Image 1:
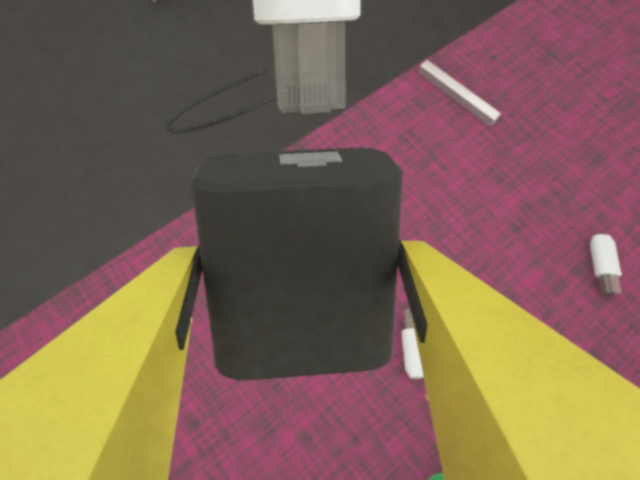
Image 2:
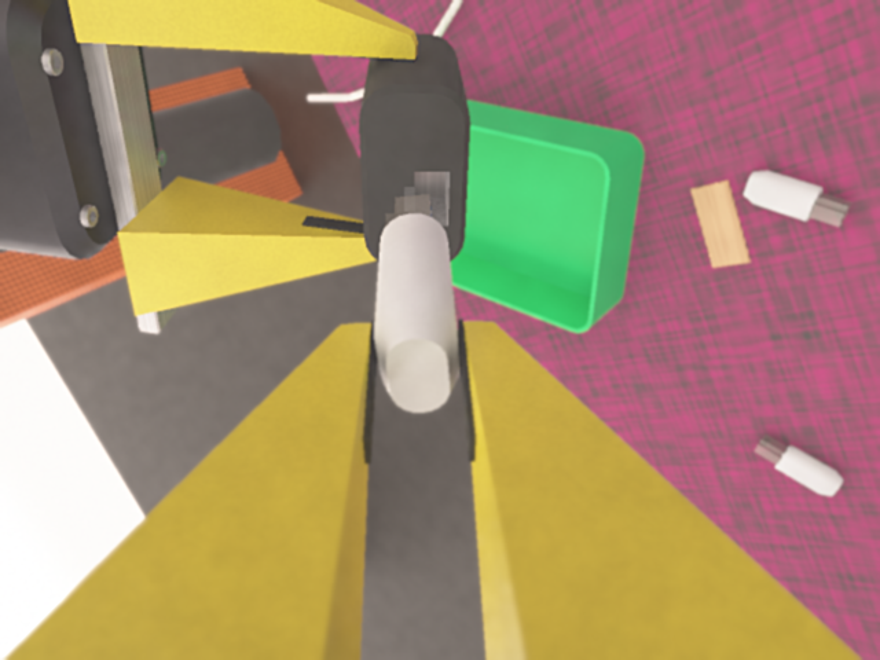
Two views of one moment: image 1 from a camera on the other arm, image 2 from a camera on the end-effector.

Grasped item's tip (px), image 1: [311, 108]
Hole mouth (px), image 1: [309, 157]
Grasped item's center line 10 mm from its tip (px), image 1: [308, 51]
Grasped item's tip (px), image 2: [415, 222]
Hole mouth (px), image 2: [431, 199]
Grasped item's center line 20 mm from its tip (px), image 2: [416, 273]
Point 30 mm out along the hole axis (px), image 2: [436, 272]
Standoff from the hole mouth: 10.4 mm
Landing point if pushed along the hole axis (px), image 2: [414, 200]
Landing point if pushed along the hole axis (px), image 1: [312, 162]
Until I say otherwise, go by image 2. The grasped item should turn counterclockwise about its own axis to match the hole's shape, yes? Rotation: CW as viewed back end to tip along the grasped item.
No
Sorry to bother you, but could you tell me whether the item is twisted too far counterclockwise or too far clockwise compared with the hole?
Counterclockwise
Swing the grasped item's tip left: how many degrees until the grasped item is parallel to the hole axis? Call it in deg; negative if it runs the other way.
0
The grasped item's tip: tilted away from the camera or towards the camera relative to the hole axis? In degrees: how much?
1 degree away
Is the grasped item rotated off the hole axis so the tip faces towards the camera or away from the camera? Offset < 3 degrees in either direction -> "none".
none
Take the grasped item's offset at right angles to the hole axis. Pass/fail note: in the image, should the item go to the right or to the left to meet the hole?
To the right
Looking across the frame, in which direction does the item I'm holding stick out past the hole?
To the left.
